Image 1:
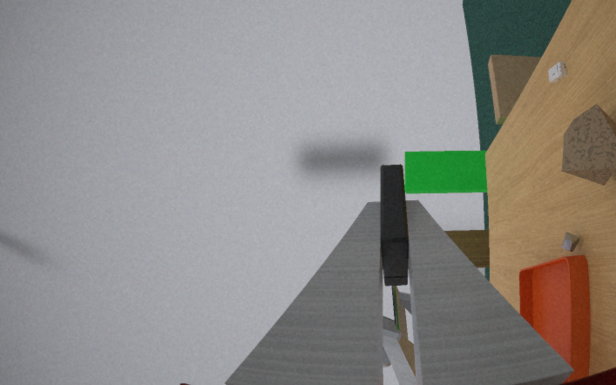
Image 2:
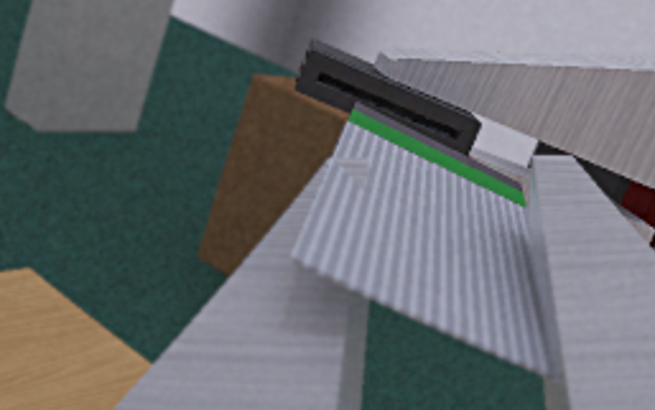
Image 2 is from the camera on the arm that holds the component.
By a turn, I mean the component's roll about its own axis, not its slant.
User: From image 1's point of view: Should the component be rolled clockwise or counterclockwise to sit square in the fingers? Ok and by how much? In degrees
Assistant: Clockwise, 28°
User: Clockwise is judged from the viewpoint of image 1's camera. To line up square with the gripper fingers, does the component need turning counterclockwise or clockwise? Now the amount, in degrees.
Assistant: Clockwise, 28°
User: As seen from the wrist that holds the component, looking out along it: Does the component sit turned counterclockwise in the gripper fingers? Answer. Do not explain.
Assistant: No
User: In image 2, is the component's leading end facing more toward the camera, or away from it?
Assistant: Away
